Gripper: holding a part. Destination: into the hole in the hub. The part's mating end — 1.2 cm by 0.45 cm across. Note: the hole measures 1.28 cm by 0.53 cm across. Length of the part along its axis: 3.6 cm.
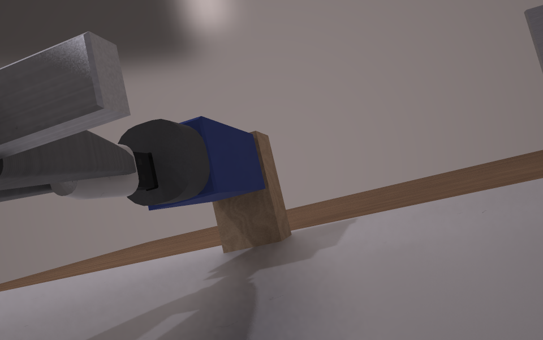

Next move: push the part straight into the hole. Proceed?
Yes. It's lined up and straight, so guide it straight in.
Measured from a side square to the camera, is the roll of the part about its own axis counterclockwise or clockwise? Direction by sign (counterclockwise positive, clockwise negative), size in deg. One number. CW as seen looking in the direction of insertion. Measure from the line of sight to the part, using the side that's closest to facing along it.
16
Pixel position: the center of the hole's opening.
(148, 171)
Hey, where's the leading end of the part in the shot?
(145, 171)
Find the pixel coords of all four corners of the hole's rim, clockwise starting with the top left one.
(138, 155), (151, 151), (158, 187), (145, 191)
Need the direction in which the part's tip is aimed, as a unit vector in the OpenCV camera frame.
[0.27, 0.02, 0.96]
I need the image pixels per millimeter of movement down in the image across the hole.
2.9
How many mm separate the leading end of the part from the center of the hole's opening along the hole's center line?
1.4 mm
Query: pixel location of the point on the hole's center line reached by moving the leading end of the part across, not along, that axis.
(146, 171)
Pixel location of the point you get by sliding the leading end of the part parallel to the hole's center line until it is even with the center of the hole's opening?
(148, 171)
